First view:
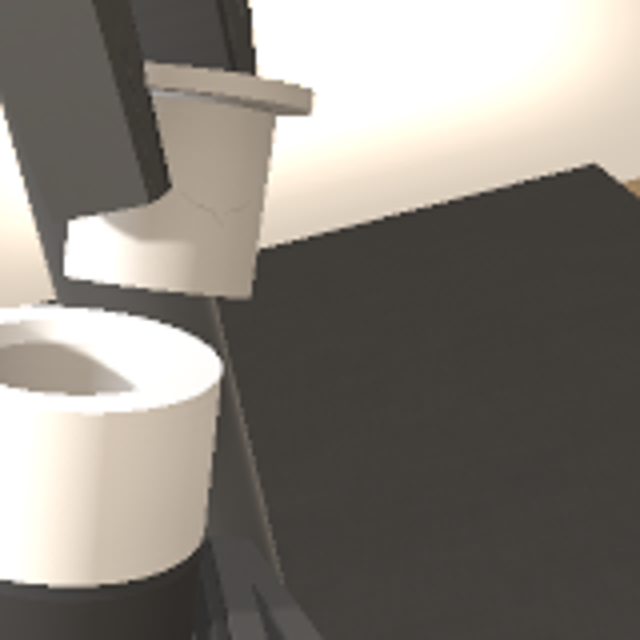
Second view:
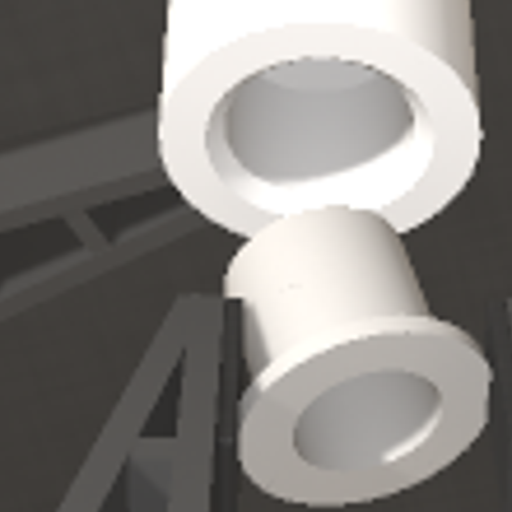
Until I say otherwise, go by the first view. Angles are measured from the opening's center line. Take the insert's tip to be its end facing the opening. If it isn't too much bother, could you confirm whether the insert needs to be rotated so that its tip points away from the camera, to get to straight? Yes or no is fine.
Yes
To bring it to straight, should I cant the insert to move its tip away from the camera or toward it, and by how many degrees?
Tip away from the camera, 14°
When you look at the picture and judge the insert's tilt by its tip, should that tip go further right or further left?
The tip should go further right.
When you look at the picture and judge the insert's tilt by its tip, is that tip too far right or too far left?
The tip is too far left.
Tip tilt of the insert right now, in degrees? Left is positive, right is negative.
+3°
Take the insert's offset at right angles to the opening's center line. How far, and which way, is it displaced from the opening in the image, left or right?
9 mm right
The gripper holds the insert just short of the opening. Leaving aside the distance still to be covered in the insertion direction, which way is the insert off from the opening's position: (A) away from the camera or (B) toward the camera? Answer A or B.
B
